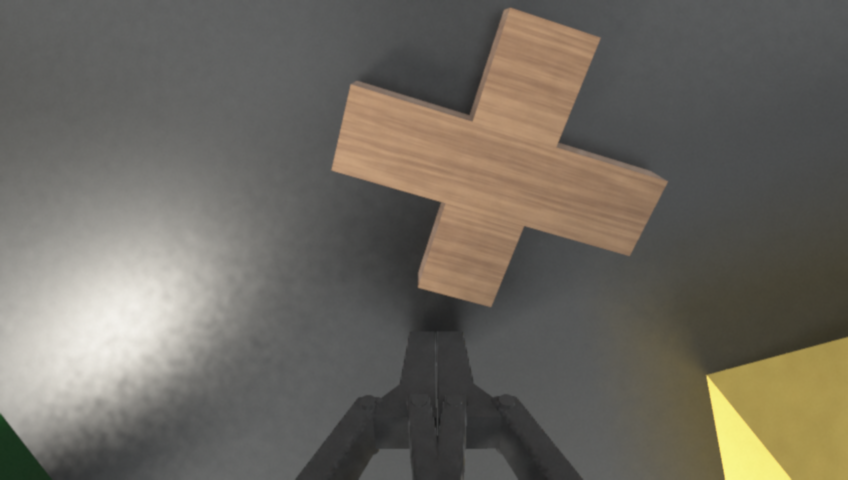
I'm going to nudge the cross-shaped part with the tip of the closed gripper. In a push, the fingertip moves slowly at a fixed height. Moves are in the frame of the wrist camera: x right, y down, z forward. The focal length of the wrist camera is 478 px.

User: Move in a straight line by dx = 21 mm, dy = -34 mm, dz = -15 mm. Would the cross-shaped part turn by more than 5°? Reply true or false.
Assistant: true
